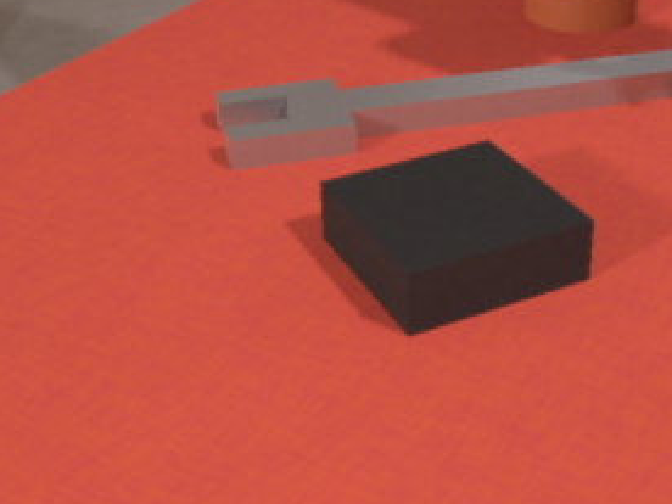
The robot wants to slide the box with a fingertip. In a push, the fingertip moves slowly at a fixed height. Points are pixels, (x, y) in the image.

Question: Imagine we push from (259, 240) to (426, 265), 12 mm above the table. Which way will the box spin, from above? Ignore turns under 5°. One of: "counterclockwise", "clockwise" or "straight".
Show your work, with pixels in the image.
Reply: In the image, it goes mostly right.
The center of mass is at (452, 229).
The push's line passes below the center of mass.
Pushing right, below the center of mass, turns it counterclockwise.
Answer: counterclockwise
